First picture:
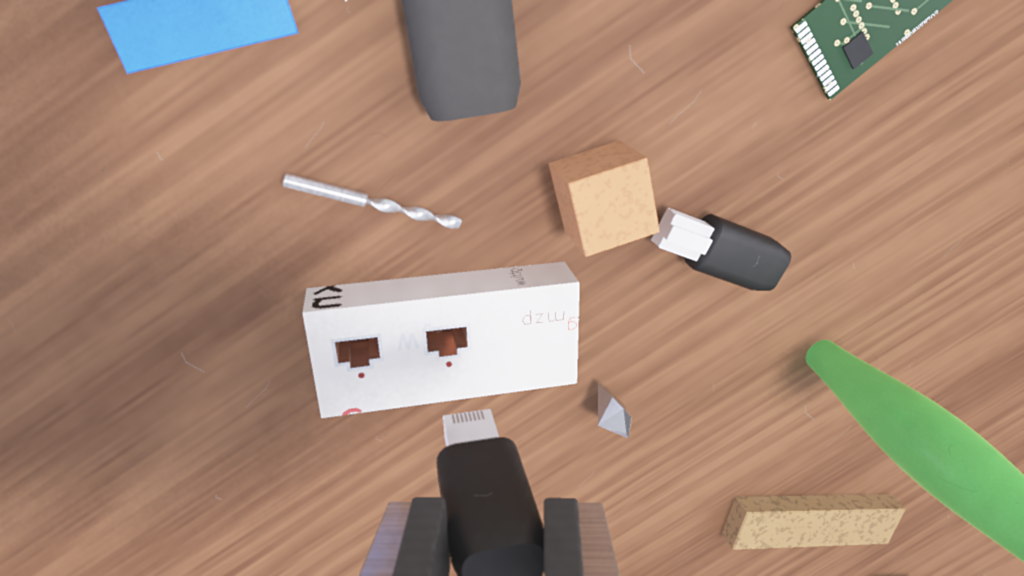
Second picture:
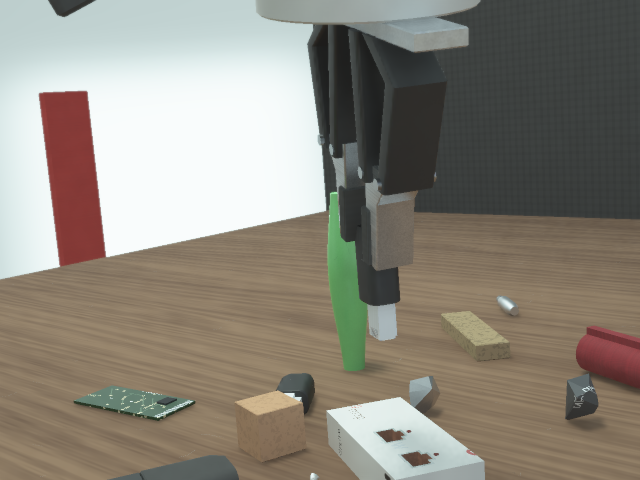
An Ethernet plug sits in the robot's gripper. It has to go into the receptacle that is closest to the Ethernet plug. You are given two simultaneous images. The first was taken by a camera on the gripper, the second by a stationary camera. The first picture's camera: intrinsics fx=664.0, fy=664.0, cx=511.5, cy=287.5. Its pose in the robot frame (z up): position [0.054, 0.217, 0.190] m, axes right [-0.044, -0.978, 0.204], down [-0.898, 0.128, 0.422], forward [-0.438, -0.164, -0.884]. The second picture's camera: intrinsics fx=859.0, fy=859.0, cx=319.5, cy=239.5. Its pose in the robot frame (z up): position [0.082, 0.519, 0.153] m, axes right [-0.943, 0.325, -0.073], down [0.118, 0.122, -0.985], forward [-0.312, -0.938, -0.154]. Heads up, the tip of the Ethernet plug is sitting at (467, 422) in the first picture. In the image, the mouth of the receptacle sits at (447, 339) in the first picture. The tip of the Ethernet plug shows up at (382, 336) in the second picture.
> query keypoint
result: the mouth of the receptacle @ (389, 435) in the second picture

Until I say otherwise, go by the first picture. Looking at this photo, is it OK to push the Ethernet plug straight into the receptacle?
Yes. It's lined up and straight, so slide it straight in.
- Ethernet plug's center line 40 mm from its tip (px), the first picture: (498, 547)
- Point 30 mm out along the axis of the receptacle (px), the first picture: (460, 395)
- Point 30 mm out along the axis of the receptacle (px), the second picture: (385, 365)
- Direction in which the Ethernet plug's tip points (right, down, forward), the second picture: [0.08, 0.98, 0.15]
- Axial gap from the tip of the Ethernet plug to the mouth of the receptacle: 42.3 mm
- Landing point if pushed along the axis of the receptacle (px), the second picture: (388, 435)
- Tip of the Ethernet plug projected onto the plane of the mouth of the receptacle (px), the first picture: (447, 338)
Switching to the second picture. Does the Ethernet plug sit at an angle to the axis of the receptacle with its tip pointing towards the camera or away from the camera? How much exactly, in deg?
0°
